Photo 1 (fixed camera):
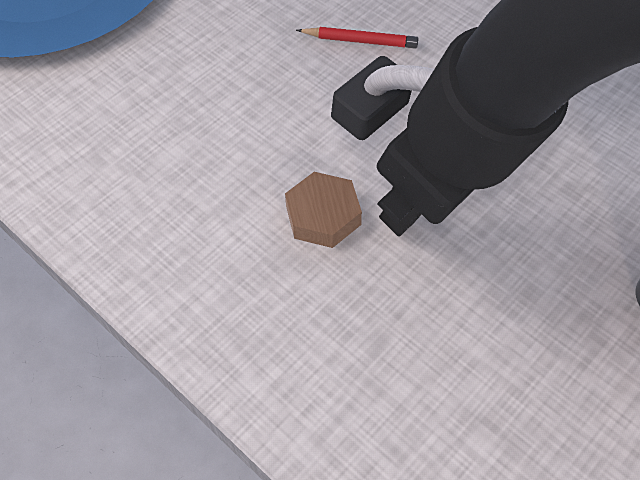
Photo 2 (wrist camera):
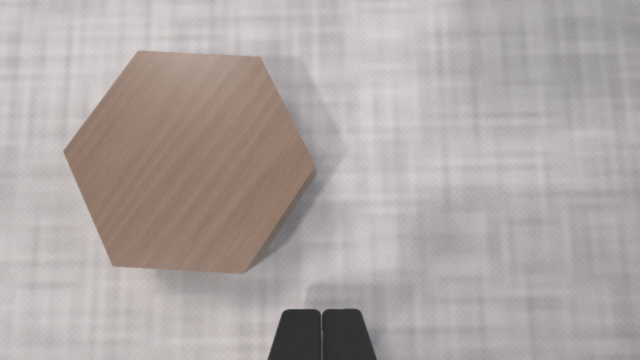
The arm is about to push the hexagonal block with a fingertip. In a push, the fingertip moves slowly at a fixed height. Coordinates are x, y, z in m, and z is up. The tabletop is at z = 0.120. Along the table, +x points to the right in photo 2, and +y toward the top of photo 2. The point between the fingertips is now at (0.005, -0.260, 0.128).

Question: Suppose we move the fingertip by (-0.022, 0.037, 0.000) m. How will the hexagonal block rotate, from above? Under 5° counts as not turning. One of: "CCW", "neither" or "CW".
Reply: neither
